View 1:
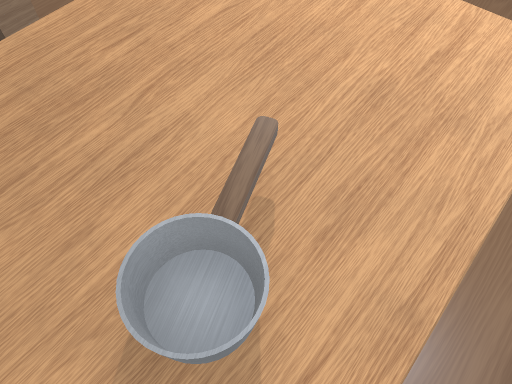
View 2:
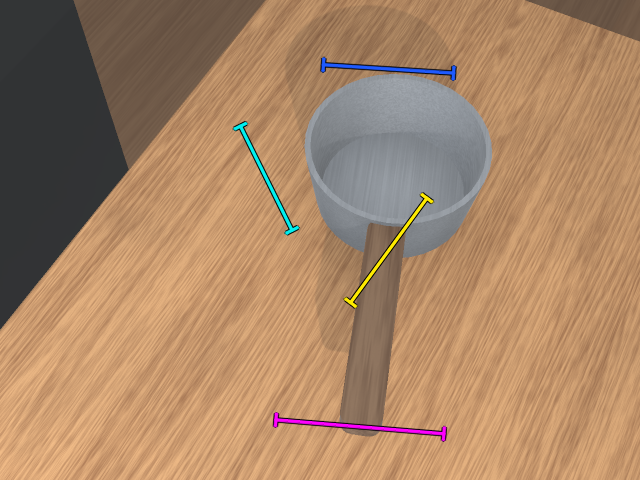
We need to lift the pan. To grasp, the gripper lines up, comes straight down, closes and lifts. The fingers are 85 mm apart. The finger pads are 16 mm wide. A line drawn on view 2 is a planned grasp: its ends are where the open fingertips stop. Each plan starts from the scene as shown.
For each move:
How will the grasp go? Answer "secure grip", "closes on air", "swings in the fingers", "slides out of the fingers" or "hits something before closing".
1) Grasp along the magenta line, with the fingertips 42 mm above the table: swings in the fingers
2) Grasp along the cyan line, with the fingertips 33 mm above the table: closes on air
